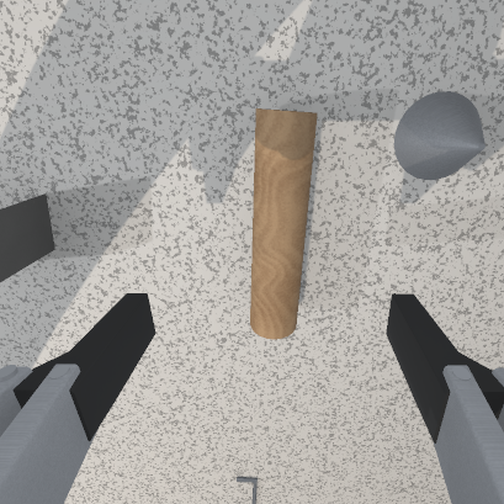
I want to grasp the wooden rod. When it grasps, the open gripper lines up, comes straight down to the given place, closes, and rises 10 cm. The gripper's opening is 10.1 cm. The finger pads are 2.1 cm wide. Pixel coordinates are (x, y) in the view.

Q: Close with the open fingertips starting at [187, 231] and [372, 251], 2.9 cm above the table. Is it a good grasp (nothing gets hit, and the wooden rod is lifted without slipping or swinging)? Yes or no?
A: No
